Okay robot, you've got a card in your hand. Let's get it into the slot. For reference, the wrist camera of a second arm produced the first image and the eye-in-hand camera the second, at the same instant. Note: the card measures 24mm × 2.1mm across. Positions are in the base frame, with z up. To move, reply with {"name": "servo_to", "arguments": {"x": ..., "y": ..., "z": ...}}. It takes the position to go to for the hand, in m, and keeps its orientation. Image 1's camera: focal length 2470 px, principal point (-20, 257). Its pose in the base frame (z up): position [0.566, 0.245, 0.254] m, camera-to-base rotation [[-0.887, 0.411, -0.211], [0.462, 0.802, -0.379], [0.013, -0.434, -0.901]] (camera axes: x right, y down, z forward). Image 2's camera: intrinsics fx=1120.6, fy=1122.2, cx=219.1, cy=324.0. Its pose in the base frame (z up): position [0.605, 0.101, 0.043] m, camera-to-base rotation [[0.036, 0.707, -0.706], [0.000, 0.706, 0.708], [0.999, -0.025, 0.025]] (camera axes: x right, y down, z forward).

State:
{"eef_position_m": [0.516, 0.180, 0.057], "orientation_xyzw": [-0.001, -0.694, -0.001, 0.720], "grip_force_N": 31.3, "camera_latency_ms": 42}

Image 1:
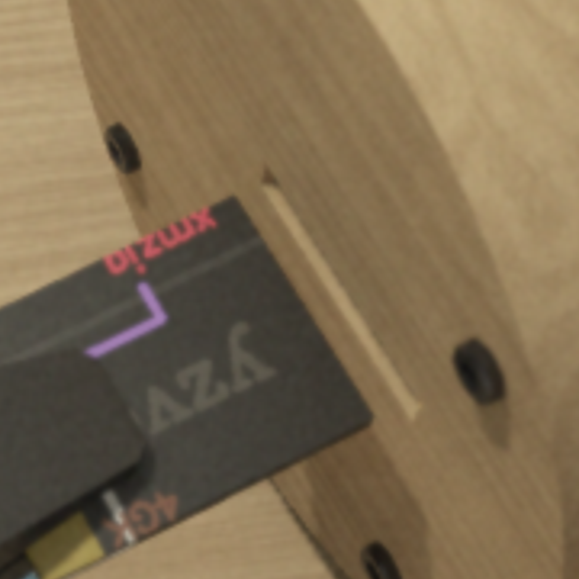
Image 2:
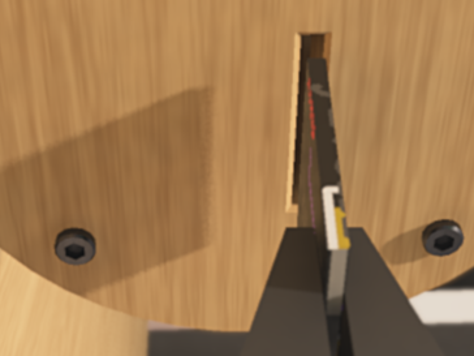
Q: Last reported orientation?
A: [-0.001, -0.694, -0.001, 0.720]

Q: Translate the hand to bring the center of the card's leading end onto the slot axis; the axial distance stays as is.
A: {"name": "servo_to", "arguments": {"x": 0.516, "y": 0.180, "z": 0.057}}
